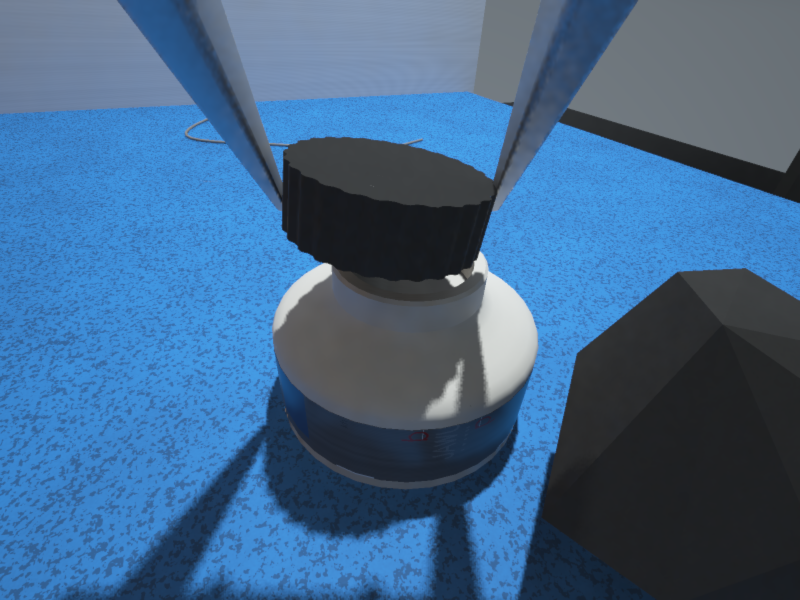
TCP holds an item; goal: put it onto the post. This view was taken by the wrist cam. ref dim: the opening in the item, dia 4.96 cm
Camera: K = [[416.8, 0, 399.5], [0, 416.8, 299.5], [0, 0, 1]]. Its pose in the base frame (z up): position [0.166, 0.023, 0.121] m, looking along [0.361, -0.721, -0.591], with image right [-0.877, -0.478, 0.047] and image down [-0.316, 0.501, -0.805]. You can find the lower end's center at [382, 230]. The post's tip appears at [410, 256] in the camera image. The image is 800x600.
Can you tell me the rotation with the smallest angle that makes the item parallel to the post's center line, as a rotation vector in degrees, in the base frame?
[-6, 5, 0]
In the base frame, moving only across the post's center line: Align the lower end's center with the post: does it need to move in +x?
no
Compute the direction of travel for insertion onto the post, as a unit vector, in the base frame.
[0.00, 0.00, -1.00]
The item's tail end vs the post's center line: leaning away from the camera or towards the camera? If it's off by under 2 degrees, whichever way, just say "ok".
away
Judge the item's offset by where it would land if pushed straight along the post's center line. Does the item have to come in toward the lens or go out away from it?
out
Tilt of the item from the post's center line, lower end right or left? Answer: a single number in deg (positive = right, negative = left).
-7
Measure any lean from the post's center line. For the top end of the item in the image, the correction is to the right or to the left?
left
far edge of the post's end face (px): [410, 223]
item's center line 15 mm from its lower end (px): [391, 178]
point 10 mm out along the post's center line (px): [412, 227]
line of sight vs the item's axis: 67 degrees
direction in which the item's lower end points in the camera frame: [-0.17, 0.83, 0.53]
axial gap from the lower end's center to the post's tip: 12 mm
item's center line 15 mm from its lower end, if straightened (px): [384, 178]
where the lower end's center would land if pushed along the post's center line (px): [381, 266]
